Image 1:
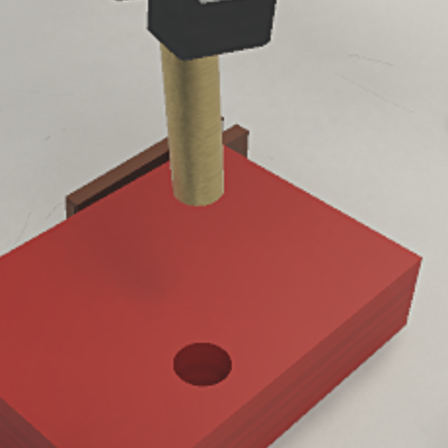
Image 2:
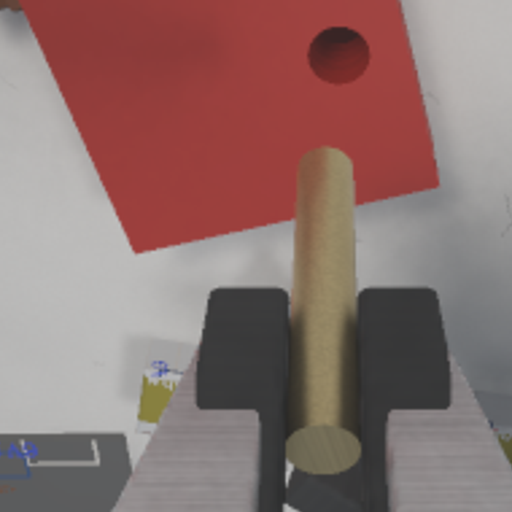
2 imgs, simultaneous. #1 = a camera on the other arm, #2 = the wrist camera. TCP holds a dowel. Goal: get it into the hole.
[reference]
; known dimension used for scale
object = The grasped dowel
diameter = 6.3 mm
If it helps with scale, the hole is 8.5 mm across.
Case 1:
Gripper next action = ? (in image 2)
Swing the dowel's back end 5 degrees nearer to the camera, pivoting on its tip. Shift the dowel 1.5 mm to the right. Then guide it straight in.
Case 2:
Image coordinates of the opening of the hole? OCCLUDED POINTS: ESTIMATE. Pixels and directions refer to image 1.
(202, 363)
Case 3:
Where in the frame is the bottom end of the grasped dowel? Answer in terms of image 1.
(198, 189)
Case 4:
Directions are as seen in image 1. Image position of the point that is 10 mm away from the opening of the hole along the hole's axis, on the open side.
(204, 314)
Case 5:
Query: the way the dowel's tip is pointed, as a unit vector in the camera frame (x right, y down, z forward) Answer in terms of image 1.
[0.03, 0.71, 0.70]
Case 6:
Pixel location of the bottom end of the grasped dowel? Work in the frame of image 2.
(325, 170)
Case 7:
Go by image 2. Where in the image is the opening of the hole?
(338, 55)
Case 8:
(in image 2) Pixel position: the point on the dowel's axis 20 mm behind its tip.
(324, 288)
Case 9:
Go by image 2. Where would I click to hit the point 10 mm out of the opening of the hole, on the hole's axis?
(338, 87)
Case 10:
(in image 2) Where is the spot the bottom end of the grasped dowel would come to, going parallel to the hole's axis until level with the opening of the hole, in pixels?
(327, 58)
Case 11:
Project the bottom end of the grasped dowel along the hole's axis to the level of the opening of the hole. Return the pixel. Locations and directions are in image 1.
(194, 358)
